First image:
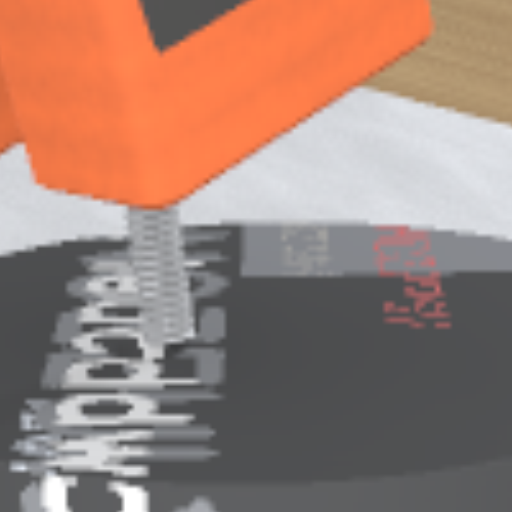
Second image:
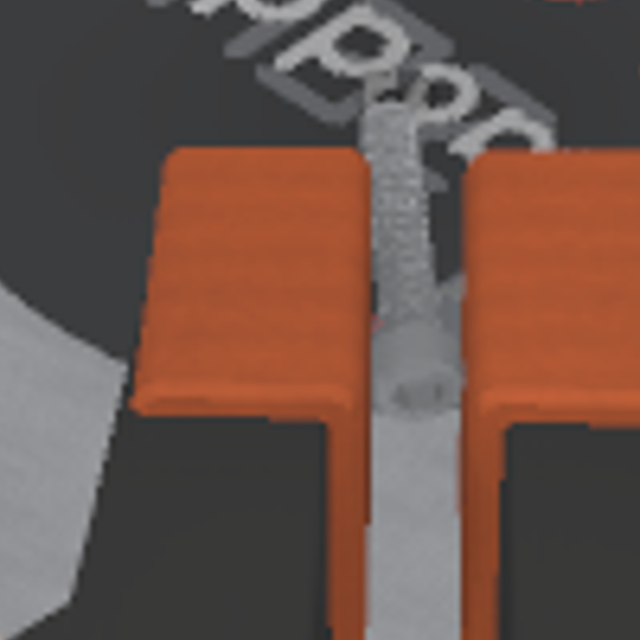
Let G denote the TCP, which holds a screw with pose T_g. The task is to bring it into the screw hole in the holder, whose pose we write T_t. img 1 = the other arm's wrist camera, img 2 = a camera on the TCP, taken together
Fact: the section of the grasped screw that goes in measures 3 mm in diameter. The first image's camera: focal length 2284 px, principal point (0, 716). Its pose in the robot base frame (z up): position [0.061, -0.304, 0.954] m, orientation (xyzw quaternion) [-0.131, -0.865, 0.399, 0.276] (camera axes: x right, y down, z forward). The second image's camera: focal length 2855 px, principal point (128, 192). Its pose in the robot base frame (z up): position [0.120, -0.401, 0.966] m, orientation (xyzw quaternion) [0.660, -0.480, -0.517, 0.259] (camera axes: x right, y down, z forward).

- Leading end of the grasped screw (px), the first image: (169, 337)
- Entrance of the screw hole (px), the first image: (145, 347)
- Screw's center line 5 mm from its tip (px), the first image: (156, 245)
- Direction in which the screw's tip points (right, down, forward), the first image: [0.16, 0.91, 0.39]
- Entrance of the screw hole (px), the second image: (396, 97)
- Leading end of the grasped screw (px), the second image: (387, 118)
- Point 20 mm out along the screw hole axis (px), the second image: (382, 413)
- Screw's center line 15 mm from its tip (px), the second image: (411, 340)
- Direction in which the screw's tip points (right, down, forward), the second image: [-0.02, -0.74, 0.67]
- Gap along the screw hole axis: 0.3 mm
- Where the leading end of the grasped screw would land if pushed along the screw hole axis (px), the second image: (387, 113)
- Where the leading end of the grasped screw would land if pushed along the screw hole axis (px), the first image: (169, 343)

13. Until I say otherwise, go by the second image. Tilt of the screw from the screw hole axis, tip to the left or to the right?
Left

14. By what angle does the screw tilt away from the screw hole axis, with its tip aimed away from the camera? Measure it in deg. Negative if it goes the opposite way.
3

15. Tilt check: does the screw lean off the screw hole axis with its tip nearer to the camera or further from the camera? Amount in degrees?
Further, 3 degrees

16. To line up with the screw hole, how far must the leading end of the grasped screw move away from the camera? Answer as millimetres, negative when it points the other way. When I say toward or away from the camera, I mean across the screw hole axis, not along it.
-1.3
